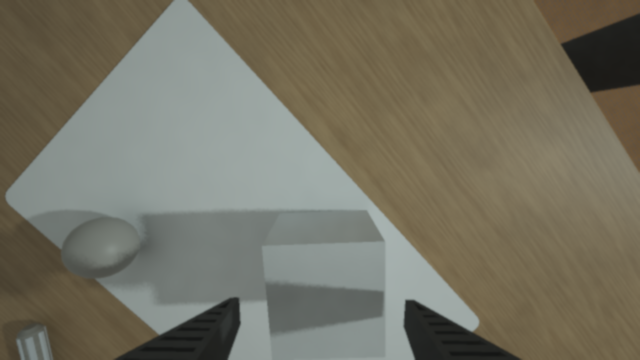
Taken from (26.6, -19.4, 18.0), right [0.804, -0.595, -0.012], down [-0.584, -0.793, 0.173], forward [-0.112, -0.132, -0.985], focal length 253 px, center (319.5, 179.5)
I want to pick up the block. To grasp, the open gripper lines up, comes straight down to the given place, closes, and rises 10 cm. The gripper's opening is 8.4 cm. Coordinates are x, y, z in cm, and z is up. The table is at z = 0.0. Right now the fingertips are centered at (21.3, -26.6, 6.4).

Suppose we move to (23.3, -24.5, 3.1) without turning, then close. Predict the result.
It's held firmly, and lifts cleanly.
